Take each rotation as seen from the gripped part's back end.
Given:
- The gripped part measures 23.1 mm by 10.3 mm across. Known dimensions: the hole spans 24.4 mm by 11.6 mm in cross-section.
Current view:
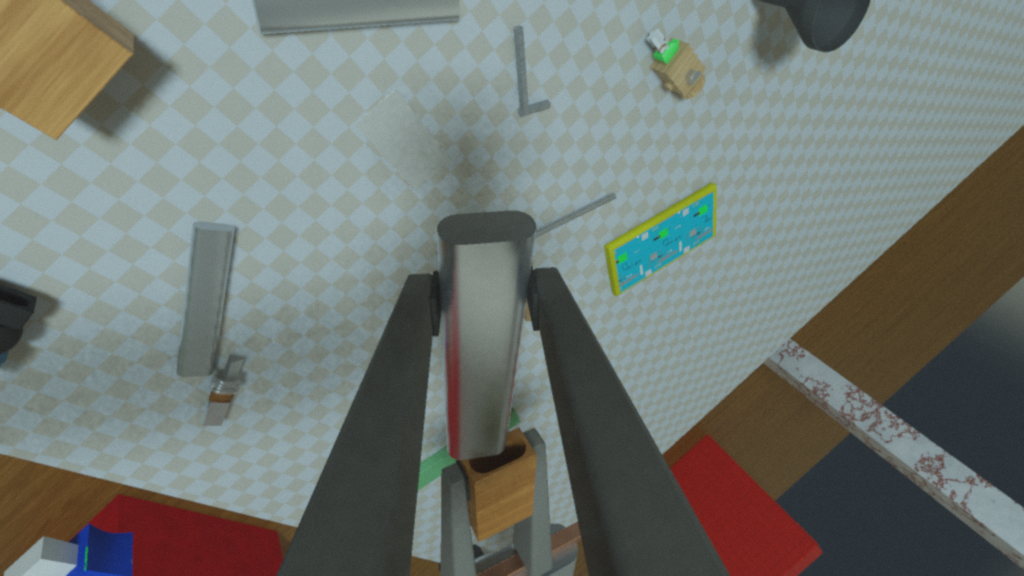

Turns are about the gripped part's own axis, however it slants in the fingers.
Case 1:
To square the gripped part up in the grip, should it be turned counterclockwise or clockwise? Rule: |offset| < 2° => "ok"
clockwise
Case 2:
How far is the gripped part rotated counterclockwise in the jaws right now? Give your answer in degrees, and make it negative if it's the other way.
6
